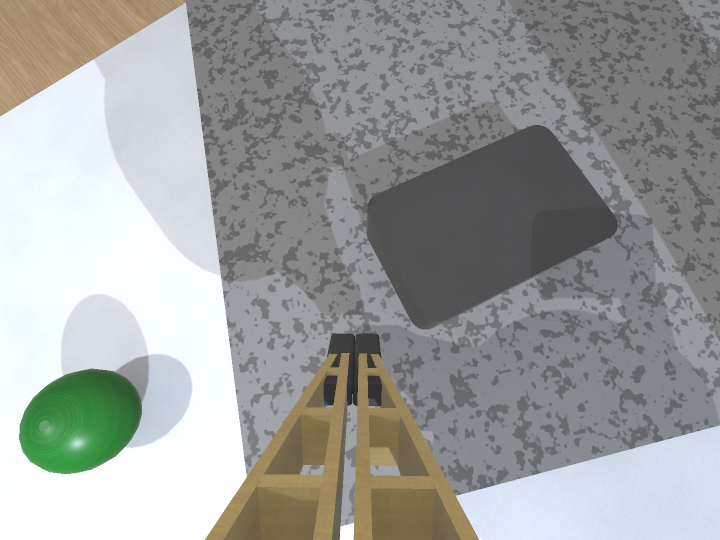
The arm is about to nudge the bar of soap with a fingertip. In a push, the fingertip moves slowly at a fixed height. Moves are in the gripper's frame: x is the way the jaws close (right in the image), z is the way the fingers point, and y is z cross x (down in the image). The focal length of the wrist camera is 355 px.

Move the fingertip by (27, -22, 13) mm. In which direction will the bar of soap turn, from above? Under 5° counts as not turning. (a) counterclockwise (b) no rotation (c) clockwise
b

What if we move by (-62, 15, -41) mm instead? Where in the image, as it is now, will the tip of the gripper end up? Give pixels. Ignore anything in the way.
(133, 453)

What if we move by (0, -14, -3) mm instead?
(354, 311)
